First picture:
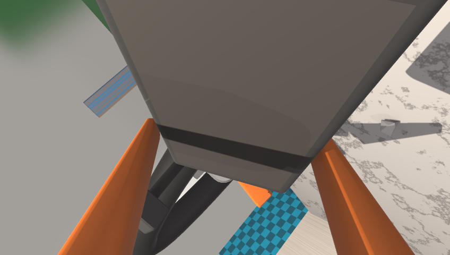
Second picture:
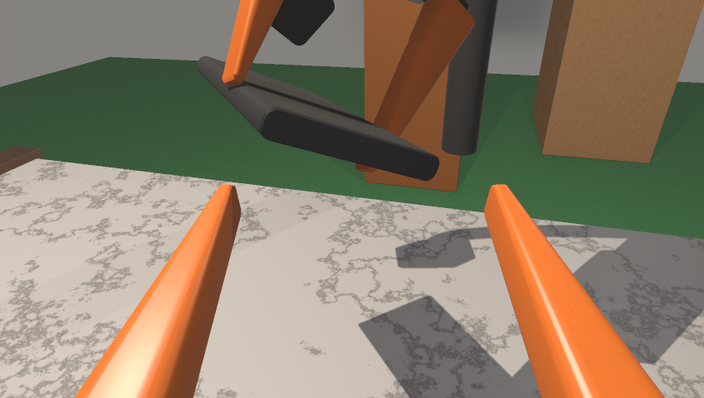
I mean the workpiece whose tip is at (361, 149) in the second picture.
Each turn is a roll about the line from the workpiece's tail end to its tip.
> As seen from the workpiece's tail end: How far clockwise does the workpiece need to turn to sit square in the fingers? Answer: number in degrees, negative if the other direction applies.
-16

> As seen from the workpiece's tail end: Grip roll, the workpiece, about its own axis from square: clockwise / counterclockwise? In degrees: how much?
clockwise, 16°

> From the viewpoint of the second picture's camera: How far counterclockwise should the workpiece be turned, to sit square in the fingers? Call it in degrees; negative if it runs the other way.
-16
